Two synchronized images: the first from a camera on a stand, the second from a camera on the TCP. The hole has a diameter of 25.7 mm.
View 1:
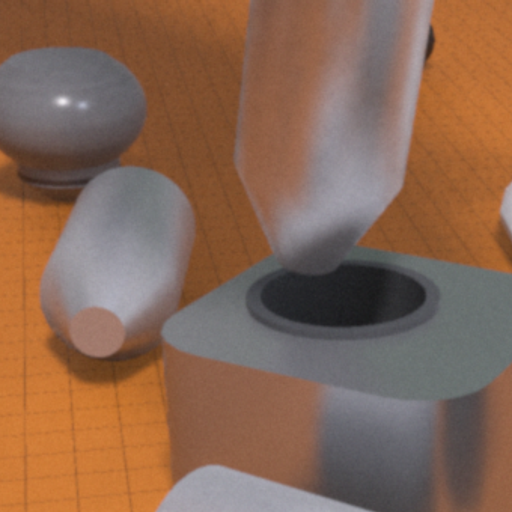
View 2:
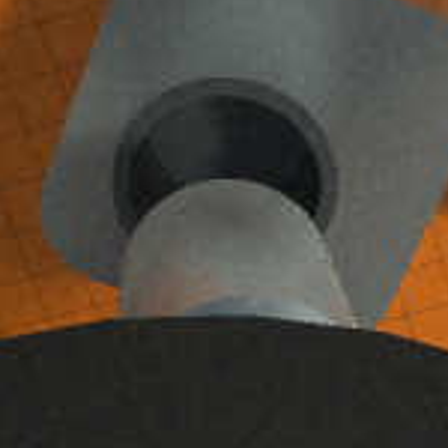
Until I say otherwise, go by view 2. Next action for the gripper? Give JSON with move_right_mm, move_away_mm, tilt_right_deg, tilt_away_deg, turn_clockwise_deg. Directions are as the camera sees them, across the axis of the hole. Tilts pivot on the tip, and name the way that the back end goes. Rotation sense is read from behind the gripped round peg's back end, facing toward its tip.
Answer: {"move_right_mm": -0.2, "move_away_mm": -5.6, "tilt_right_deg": -4, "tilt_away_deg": 9, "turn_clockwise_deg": 0}
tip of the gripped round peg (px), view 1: (306, 259)
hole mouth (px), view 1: (343, 294)
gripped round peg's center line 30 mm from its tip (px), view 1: (332, 72)
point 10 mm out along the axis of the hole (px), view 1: (342, 232)
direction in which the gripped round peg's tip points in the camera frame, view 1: [-0.16, 0.82, 0.55]
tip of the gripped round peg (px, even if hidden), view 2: (220, 243)
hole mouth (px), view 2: (224, 186)
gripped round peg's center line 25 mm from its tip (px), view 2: (230, 310)
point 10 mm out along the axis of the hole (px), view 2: (221, 219)
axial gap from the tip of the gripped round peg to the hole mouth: 0.0053 m
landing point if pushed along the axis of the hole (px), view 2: (222, 225)
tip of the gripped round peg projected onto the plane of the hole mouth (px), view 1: (307, 292)
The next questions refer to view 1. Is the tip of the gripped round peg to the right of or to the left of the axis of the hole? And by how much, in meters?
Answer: left, 0.0055 m
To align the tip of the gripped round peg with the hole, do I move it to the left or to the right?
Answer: right
